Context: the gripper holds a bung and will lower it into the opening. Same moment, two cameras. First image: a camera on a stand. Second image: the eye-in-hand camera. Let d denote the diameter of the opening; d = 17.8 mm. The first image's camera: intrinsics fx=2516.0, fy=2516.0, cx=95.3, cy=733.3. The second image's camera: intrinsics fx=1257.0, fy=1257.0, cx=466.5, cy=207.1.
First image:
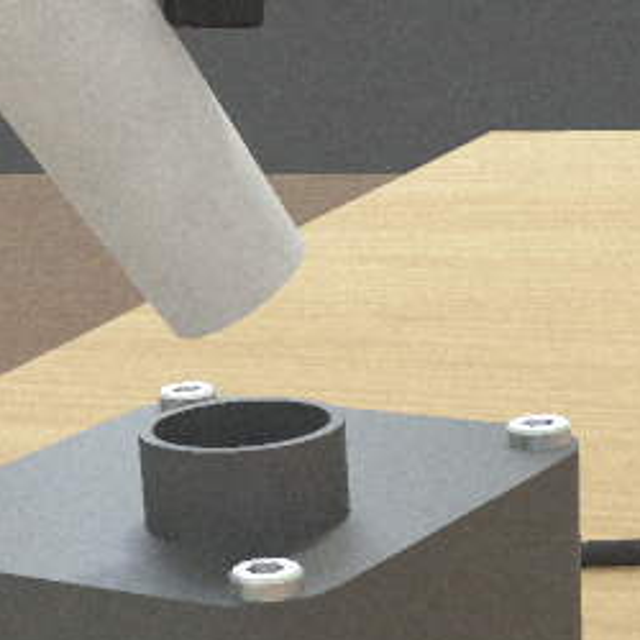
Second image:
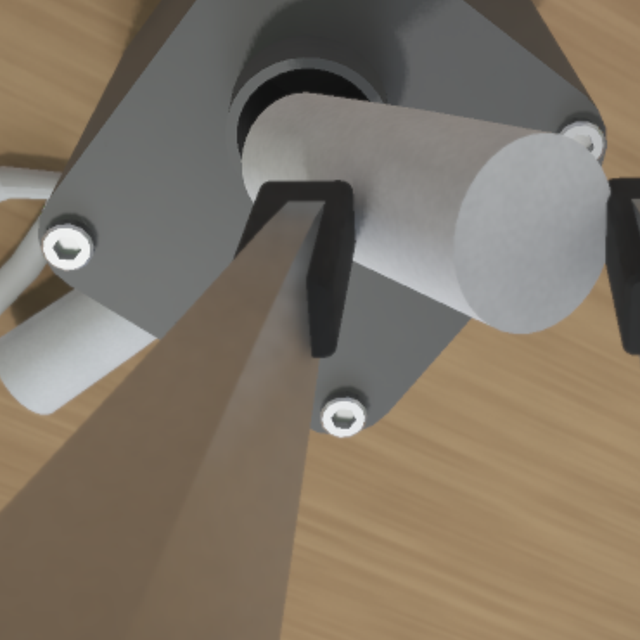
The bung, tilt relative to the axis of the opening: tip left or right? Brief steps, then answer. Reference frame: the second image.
Tip at [302, 159]
30 mm back along its center line: [456, 208]
If it were straight, that would be at [297, 277]
The difference has a component of 156.8 px right
At about 10.76 px/mm, that's 156.8 / 10.76 = 14.6 mm
Its tail end leans asin(14.6 / 30) = 29° that way, so its tip points left
Answer: Left
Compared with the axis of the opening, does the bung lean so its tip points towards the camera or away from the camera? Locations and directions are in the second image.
Away
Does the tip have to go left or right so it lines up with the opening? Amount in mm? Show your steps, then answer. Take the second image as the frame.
Tip at [302, 159], opening at [308, 136]
Gap along the axis ≈ 14.1 mm
Pushed straight in, it lands at [304, 118]
Its miss has a component of 5.1 px left
Scale that way ≈ 8.14 px/mm
Offset = 5.1 / 8.14 = 0.6 mm
Answer: 0.6 mm right
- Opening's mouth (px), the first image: [241, 423]
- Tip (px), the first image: [238, 286]
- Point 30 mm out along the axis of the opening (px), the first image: [220, 114]
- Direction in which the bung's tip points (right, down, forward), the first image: [0.57, 0.69, 0.45]
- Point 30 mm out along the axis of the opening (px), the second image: [305, 237]
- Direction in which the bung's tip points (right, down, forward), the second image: [-0.59, -0.18, 0.79]
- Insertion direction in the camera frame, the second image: [-0.10, -0.40, 0.91]
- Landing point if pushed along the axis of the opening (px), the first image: [247, 429]
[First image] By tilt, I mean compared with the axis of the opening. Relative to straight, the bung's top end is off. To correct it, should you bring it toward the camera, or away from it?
away
